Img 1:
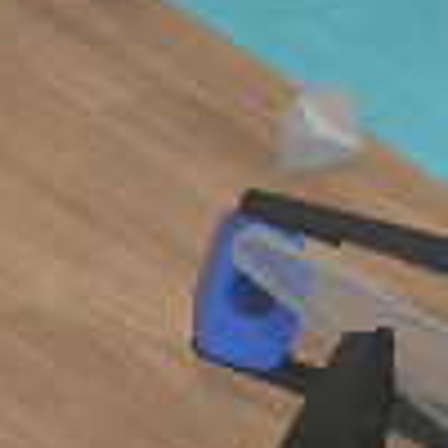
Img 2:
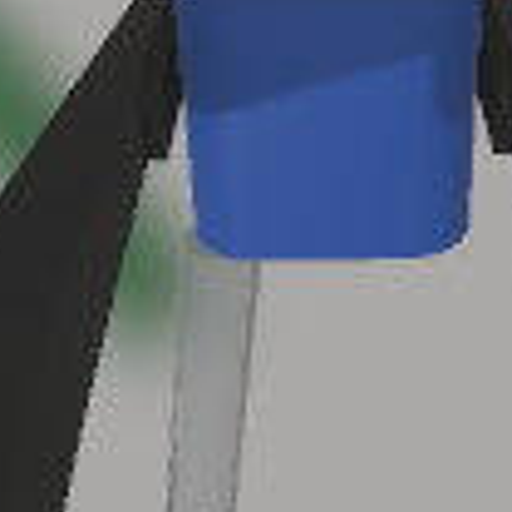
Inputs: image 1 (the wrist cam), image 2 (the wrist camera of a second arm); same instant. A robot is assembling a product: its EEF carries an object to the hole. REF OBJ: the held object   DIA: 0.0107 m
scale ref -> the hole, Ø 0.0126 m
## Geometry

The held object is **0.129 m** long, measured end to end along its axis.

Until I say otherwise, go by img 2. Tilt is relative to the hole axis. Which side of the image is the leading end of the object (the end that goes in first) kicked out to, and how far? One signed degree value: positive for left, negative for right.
-8°

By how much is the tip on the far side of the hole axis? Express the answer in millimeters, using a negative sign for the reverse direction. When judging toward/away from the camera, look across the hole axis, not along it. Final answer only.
5.6

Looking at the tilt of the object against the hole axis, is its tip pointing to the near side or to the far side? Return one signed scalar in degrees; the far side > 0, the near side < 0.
7

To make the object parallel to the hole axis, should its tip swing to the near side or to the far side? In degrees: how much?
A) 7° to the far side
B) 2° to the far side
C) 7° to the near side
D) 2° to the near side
C
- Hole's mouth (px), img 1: (253, 293)
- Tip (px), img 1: (253, 249)
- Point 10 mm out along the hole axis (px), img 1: (255, 305)
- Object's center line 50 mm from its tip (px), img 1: (315, 289)
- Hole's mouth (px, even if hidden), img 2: (313, 200)
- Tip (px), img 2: (222, 241)
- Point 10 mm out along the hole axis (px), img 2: (315, 265)
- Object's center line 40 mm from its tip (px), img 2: (203, 474)
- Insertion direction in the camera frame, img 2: [-0.02, -0.90, -0.44]
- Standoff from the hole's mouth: 9.5 mm
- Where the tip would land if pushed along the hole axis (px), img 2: (217, 180)
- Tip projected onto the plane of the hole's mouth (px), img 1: (251, 240)

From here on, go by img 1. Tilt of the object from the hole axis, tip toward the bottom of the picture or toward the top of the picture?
Down
